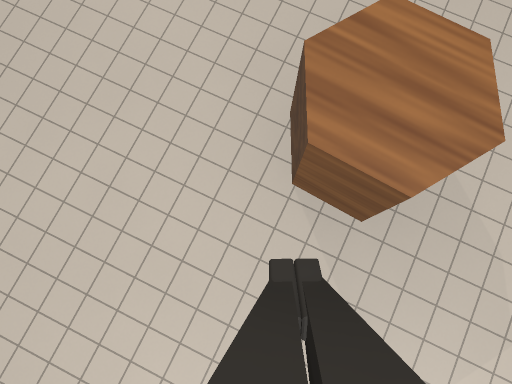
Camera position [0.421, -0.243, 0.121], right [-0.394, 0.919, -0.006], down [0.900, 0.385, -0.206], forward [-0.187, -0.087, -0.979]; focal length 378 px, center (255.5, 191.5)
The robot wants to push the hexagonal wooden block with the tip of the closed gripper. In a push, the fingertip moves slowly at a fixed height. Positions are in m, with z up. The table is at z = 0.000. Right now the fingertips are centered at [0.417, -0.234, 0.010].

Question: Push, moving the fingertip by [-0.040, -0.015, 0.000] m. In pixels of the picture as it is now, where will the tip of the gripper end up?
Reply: [296, 129]

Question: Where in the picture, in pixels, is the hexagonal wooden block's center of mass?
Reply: [374, 123]

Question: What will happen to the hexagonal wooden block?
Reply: It slides, and turns clockwise by about 30° (seen from above).
